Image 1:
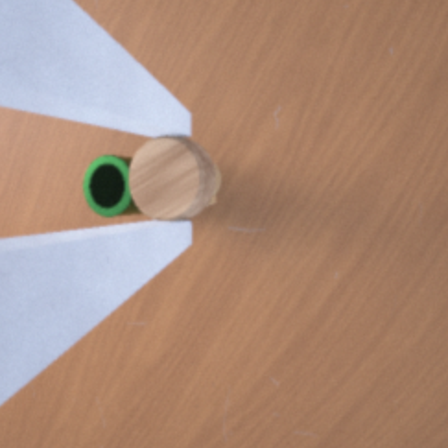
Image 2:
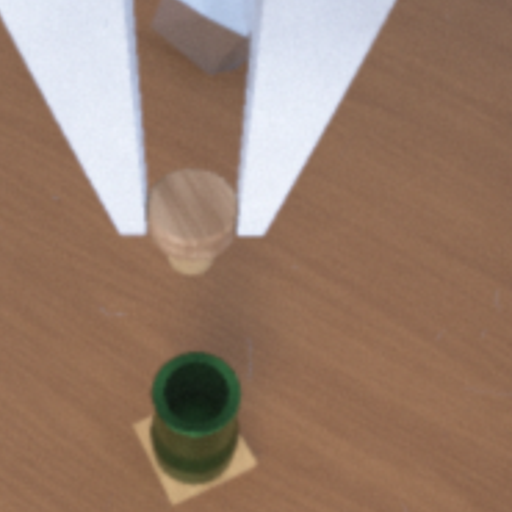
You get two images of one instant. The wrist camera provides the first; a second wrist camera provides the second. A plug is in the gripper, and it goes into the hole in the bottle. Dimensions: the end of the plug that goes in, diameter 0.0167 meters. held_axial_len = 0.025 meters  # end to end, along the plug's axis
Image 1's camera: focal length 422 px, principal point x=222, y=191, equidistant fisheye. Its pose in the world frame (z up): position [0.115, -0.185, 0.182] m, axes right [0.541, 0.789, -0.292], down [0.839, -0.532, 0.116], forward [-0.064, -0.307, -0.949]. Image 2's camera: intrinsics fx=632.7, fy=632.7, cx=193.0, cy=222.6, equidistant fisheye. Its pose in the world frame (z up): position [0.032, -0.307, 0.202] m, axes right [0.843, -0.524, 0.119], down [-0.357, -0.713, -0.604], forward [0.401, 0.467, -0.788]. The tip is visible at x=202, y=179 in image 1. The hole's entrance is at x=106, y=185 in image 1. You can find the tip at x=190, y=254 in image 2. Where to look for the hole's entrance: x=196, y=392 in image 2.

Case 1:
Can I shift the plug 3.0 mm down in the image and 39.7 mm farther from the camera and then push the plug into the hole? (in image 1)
Yes. It's already straight, so go ahead.
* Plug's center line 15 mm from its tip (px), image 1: x=180, y=178
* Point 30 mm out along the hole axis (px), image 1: x=50, y=185
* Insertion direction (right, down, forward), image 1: [0.35, -0.01, 0.94]
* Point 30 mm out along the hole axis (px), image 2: x=198, y=346
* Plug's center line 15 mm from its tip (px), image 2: x=191, y=225
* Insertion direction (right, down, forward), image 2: [-0.01, 0.56, 0.83]
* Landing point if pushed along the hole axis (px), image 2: x=190, y=259
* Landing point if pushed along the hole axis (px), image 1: x=205, y=179
